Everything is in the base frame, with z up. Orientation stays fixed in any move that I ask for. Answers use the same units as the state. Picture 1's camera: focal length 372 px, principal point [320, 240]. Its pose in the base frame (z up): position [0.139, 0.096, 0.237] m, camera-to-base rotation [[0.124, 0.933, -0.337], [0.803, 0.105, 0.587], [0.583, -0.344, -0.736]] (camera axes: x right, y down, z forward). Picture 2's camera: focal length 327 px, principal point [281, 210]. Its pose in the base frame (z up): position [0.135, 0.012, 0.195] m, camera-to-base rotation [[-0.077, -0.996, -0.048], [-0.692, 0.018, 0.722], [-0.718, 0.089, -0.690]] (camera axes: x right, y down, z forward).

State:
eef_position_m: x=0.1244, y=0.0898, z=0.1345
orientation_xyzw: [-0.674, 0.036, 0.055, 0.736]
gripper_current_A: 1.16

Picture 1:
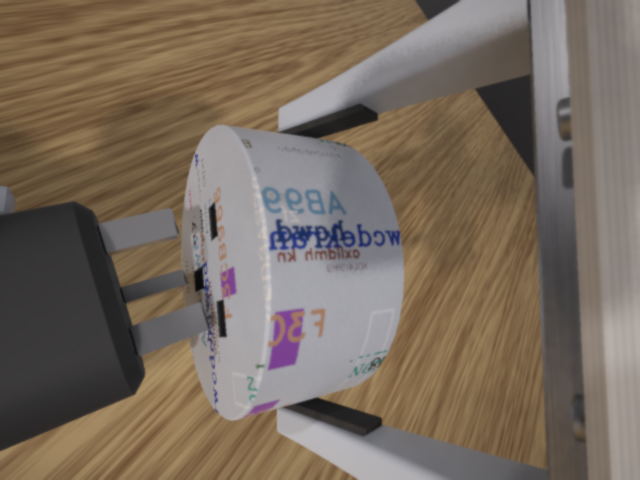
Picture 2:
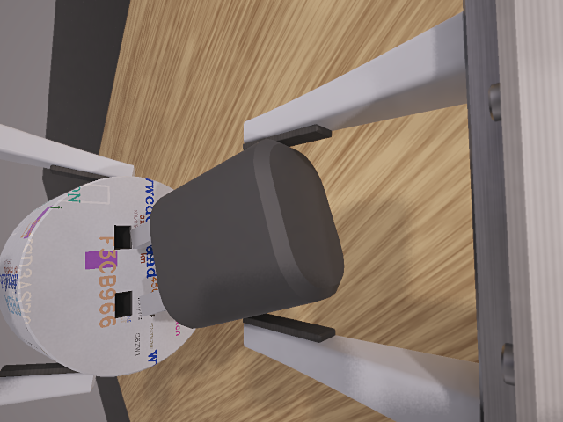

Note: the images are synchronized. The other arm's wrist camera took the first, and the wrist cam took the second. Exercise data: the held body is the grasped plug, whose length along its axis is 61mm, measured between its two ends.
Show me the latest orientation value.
[-0.674, 0.036, 0.055, 0.736]
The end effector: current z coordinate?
0.1345
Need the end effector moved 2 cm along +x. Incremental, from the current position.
x=0.0200, y=0.0000, z=0.0000
